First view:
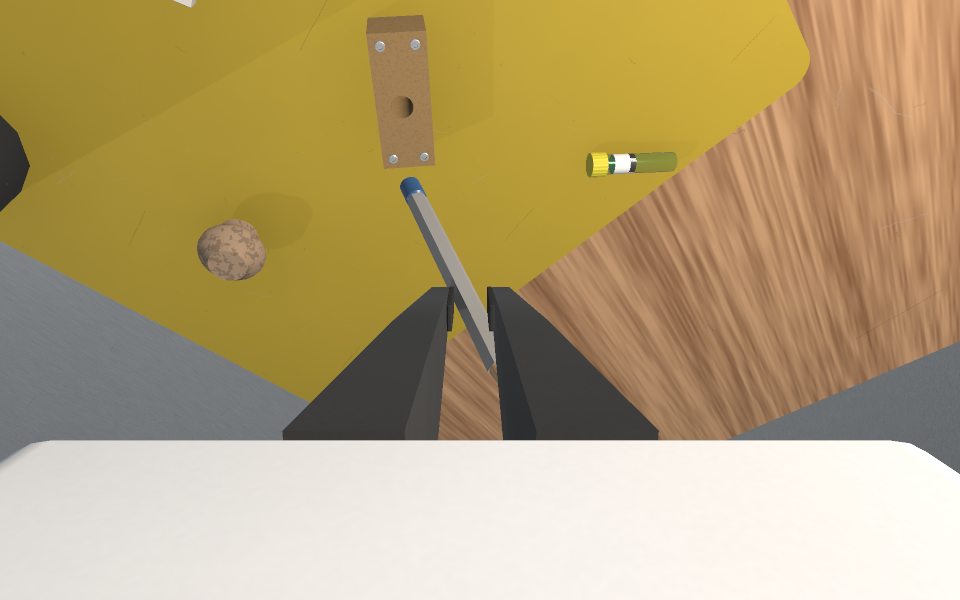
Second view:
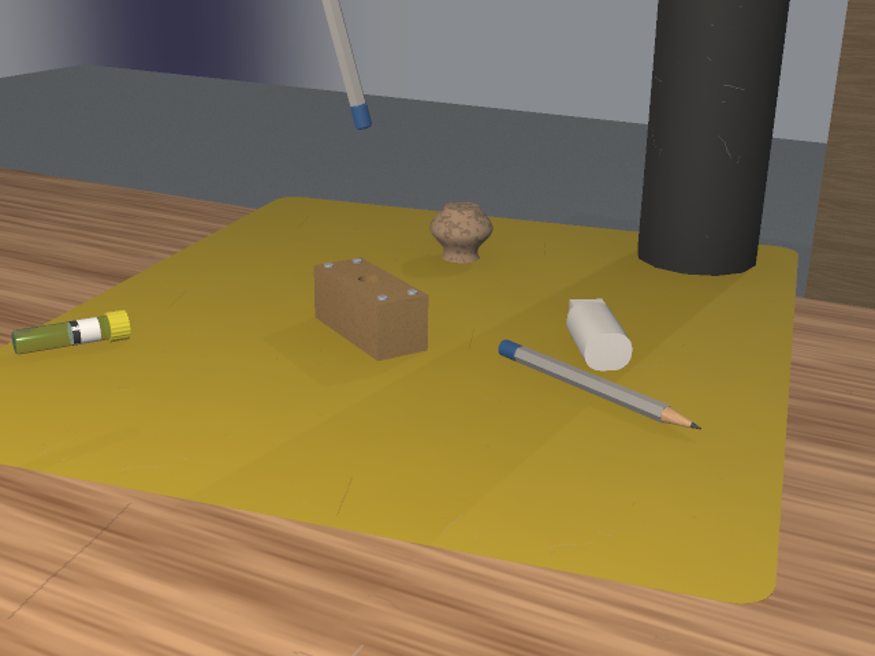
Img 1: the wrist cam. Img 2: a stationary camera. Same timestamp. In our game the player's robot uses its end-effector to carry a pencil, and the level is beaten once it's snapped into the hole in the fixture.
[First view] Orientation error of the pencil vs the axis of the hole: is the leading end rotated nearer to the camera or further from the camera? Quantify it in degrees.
nearer, 6°
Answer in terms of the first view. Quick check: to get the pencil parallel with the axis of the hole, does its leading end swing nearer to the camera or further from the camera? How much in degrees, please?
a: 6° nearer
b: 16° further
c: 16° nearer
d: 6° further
d
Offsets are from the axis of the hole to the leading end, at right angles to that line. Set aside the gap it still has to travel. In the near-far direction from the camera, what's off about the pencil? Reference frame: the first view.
It's too far from the camera.
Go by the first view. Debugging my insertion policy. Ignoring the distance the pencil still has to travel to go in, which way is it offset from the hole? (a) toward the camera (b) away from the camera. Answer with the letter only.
b
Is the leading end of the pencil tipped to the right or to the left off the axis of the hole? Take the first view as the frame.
left
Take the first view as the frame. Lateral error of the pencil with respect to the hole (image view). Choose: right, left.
Right
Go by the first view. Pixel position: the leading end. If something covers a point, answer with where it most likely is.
(409, 184)
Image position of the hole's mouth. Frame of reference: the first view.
(402, 107)
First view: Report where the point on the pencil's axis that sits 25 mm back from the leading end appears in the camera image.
(427, 221)
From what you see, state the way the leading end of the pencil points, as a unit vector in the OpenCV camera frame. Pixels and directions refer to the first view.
[-0.34, -0.68, 0.65]
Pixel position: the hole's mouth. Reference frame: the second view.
(369, 278)
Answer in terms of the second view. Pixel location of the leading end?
(364, 127)
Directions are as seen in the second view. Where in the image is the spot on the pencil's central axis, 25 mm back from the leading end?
(350, 74)
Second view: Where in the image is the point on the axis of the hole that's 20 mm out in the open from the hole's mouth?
(369, 239)
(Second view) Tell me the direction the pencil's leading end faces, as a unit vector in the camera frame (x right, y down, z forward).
[0.23, 0.89, 0.39]
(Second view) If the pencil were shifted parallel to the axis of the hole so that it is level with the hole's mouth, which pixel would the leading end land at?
(365, 277)
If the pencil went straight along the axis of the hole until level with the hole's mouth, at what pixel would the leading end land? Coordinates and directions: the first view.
(404, 112)
